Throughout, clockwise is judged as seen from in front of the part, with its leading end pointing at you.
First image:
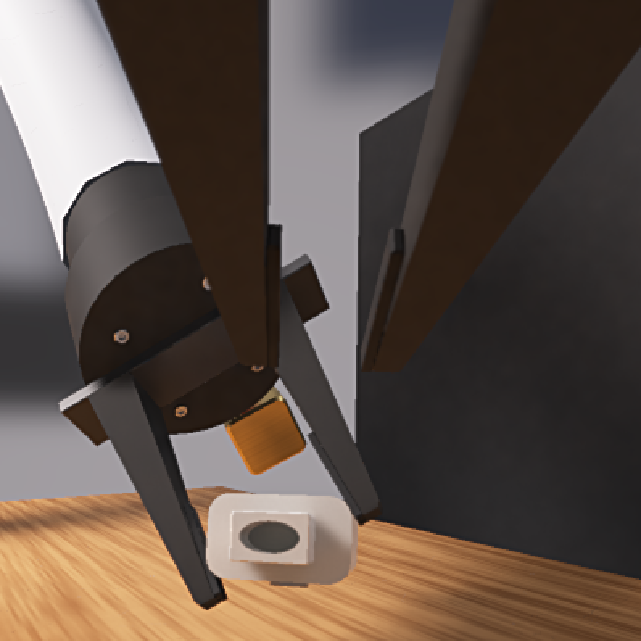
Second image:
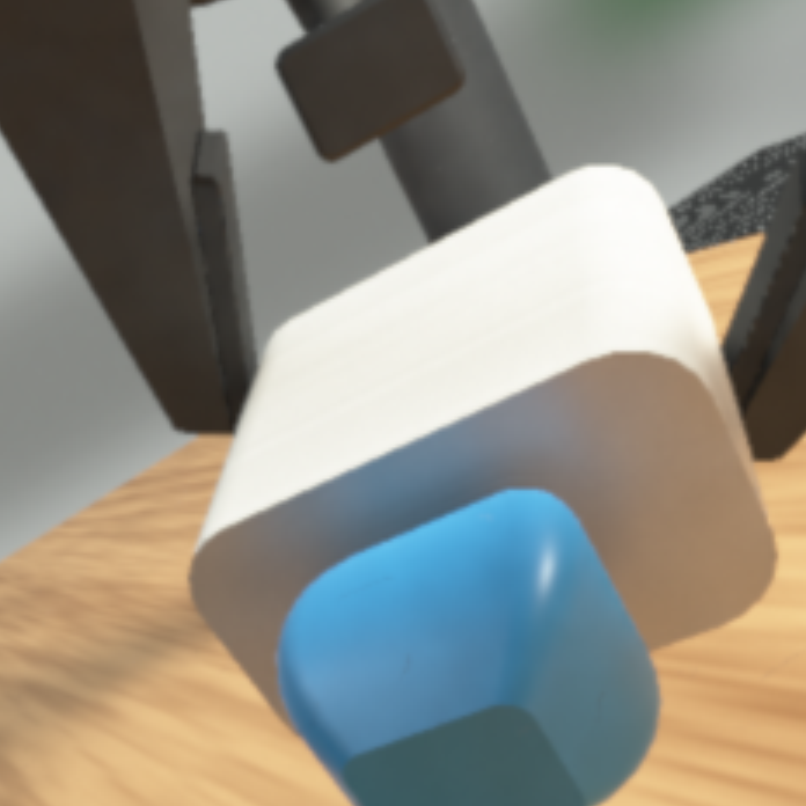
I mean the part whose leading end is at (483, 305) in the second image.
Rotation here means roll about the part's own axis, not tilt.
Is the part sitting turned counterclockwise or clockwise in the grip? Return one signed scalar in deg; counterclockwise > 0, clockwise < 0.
-31
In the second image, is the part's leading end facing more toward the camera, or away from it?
Away
